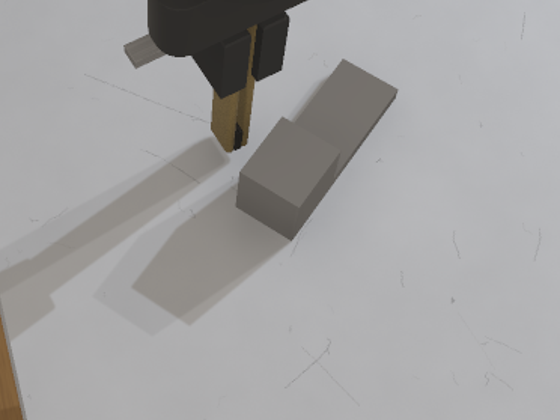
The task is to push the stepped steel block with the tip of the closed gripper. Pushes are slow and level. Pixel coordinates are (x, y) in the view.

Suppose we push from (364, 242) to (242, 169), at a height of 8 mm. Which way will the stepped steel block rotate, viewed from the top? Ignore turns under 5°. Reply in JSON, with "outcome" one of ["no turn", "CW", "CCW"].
{"outcome": "CW"}
